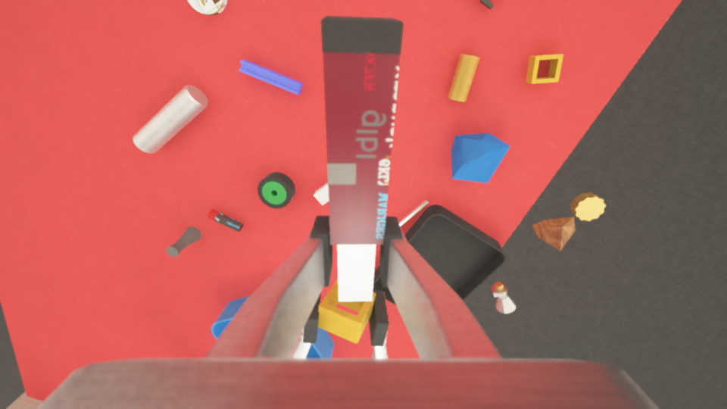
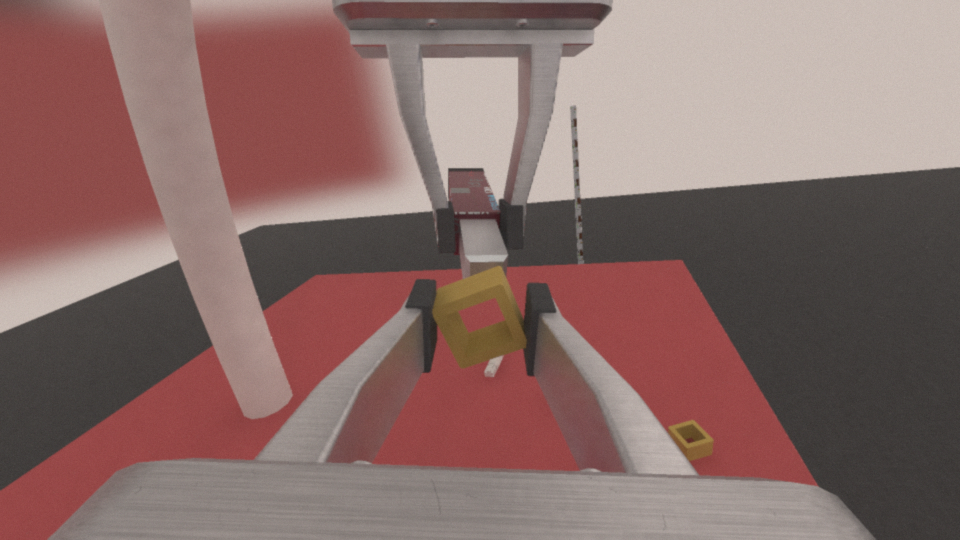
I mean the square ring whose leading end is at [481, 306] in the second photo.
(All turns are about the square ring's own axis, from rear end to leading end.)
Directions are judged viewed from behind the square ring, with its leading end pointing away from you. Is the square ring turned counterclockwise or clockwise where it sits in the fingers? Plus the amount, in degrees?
24° counterclockwise
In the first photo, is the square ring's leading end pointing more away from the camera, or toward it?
toward
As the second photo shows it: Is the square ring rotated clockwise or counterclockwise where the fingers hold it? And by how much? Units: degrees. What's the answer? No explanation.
24° counterclockwise
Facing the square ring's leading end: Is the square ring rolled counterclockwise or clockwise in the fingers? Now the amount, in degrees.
24° clockwise
